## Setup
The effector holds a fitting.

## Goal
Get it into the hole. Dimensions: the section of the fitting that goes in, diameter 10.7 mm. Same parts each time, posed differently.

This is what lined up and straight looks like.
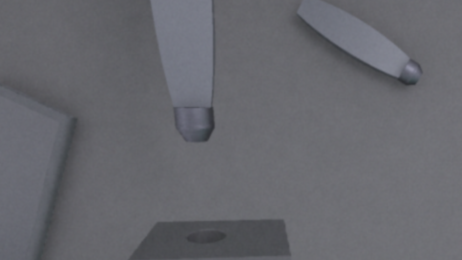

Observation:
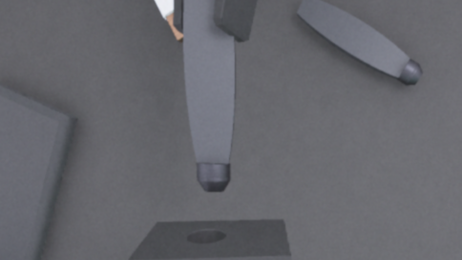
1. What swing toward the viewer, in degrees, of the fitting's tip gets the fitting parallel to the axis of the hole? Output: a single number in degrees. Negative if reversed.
-6
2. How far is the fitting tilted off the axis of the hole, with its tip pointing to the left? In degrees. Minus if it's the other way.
3
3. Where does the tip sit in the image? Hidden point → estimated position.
[214, 190]

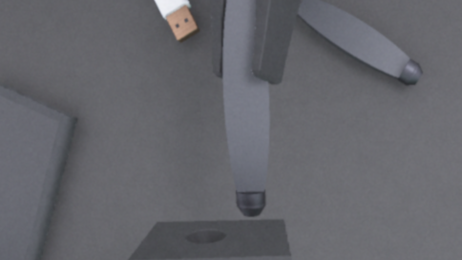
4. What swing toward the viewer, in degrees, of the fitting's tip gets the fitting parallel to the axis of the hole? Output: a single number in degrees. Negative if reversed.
0
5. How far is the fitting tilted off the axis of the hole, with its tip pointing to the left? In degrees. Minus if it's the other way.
0
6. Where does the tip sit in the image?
[251, 214]

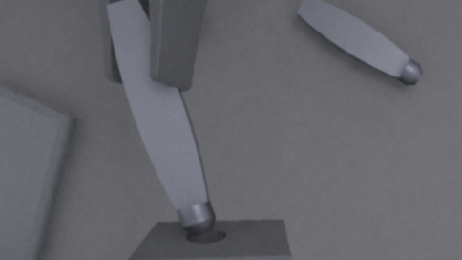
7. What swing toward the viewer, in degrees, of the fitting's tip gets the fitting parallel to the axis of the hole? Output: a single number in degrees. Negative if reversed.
-18
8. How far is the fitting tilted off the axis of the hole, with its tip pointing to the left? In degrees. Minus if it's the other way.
-13
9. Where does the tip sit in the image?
[203, 233]

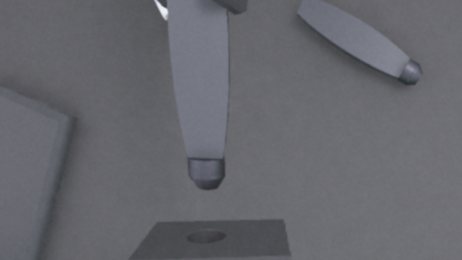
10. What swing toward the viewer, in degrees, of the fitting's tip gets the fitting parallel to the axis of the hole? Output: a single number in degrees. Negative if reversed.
2
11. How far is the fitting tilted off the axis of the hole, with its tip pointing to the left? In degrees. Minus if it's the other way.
2
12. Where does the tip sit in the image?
[207, 187]

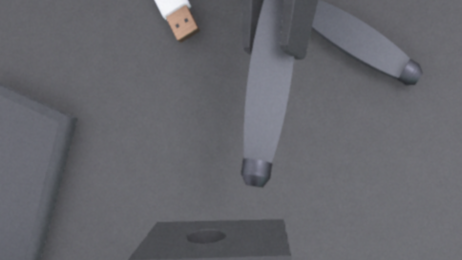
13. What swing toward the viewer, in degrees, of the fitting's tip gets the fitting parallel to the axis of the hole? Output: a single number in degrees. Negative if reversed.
-14
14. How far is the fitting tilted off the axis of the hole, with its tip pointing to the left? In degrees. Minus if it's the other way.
11
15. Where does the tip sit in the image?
[254, 186]

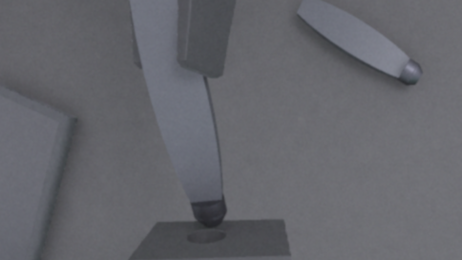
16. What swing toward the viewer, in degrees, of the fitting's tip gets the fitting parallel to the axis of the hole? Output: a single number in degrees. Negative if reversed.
13
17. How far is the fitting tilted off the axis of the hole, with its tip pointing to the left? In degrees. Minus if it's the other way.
-8
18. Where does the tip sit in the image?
[212, 221]

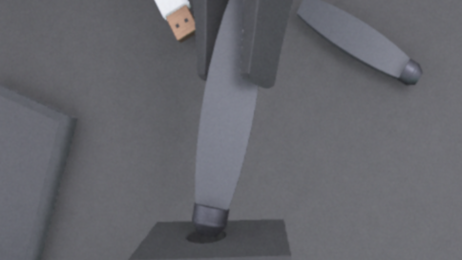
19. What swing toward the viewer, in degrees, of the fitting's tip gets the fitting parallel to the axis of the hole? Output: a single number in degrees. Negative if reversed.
-9
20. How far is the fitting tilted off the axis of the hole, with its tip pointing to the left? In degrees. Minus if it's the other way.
15
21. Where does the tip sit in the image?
[207, 234]
